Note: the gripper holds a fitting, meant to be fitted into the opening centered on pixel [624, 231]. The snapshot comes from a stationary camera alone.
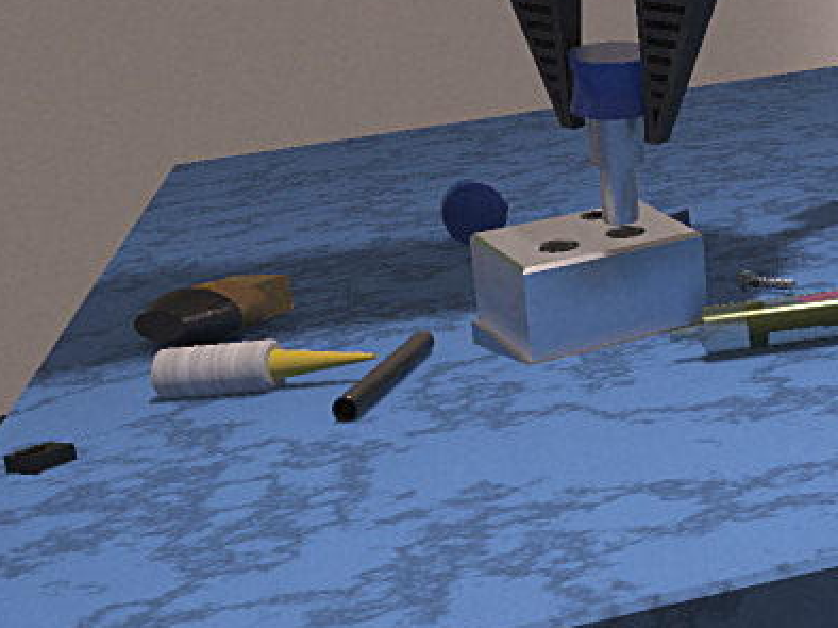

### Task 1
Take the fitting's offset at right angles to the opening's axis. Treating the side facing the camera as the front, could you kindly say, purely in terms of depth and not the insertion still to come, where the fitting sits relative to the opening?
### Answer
In front of it

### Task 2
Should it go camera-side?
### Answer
No.

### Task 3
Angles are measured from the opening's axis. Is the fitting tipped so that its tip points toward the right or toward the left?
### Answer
Its tip points toward the left.
